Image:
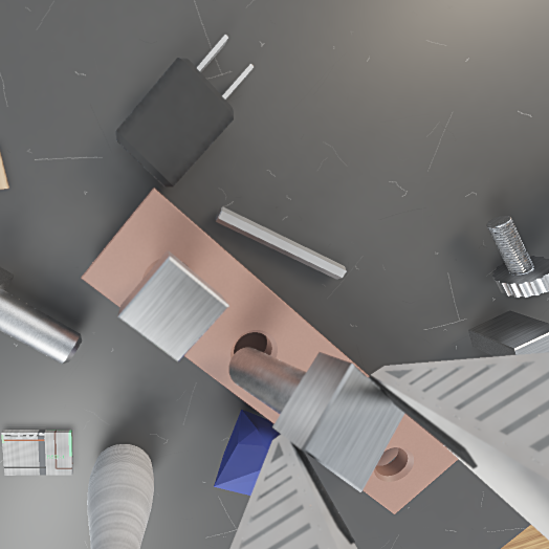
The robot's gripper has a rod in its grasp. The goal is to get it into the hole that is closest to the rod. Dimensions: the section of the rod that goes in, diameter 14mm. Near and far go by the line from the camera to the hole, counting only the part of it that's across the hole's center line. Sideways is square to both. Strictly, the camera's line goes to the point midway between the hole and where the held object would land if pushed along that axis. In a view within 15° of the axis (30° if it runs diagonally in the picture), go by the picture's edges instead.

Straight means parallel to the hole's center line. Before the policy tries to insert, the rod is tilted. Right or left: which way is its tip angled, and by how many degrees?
Left, 19 degrees
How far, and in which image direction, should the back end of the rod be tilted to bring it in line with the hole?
19° to the left
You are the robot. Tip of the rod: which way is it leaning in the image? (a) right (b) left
b
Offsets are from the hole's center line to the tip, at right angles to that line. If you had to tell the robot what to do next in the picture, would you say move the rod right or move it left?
I'd say move it right.
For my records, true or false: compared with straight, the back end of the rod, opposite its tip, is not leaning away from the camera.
True
